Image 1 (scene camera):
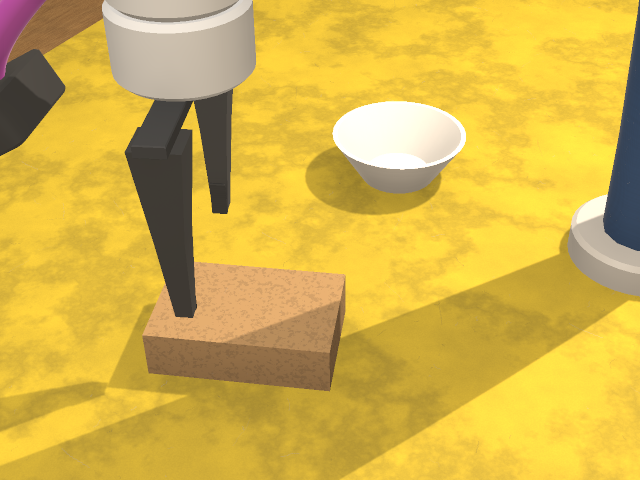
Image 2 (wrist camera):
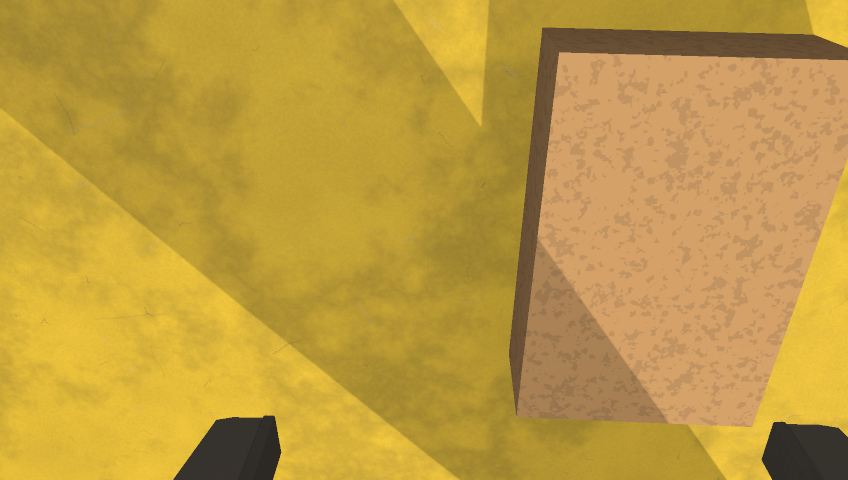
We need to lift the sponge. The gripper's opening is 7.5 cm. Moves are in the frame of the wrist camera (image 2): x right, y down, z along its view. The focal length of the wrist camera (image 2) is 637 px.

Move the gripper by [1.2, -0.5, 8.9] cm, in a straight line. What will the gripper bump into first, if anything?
The sponge

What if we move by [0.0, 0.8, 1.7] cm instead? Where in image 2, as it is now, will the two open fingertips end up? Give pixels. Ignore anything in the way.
[300, 450] and [714, 456]

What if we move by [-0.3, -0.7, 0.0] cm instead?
[257, 391] and [743, 396]

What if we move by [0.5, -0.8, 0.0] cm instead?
[310, 381] and [798, 386]
